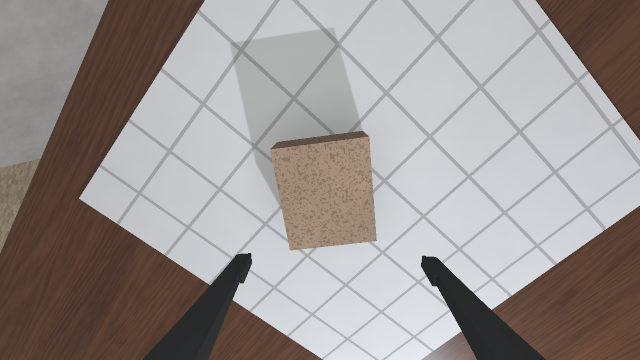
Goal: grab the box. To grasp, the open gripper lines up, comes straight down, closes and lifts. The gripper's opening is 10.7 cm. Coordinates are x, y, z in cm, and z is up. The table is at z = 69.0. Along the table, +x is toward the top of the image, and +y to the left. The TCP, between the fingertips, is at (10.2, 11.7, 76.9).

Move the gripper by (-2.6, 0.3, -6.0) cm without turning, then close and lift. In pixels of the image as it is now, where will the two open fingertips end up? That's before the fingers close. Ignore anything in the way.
(268, 242) and (388, 243)

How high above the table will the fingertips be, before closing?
1.8 cm

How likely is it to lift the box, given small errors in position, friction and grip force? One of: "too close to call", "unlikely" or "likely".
unlikely

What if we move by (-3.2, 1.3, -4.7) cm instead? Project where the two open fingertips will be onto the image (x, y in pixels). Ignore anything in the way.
(254, 256) and (381, 258)

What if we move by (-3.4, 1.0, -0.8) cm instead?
(244, 291) and (396, 294)
